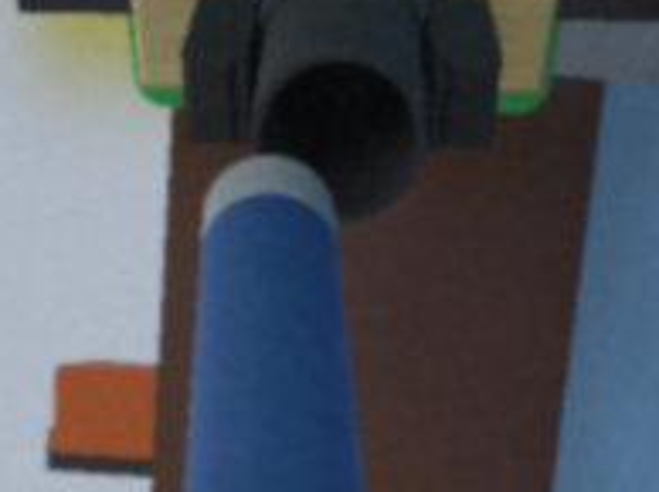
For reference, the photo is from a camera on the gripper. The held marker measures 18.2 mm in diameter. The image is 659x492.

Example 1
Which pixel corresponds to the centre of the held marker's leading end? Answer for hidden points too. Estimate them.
(268, 215)

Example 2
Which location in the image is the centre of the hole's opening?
(338, 141)

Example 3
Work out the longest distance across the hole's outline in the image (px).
157

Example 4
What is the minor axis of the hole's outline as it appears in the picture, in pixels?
153

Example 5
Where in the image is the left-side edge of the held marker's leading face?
(211, 212)

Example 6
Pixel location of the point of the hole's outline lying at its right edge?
(415, 148)

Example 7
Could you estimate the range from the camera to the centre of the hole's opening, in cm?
15.0 cm

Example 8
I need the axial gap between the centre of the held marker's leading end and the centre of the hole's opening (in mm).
0.7

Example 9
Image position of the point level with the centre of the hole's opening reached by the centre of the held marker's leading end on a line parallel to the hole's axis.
(269, 212)

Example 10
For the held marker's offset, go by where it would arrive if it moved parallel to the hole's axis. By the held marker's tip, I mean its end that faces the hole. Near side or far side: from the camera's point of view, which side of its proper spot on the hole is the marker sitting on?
Far side

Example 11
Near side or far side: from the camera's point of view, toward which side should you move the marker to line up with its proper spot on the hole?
Near side

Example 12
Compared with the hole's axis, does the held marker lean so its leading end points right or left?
left

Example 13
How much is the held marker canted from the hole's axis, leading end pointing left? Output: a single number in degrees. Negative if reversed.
4

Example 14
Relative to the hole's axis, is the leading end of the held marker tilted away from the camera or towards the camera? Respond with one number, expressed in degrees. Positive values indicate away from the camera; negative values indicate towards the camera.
0
